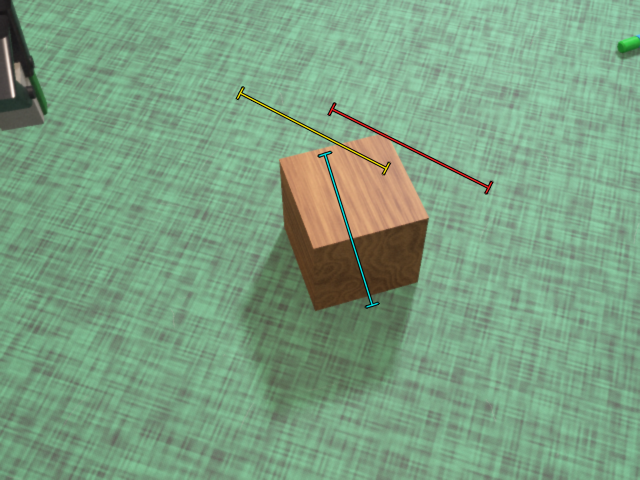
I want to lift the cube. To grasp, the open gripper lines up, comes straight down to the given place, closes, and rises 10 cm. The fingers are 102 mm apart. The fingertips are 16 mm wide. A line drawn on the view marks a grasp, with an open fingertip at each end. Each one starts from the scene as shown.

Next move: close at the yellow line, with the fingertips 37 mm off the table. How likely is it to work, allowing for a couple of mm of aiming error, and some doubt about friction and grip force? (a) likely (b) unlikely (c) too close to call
b

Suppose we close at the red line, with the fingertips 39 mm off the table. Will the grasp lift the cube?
No
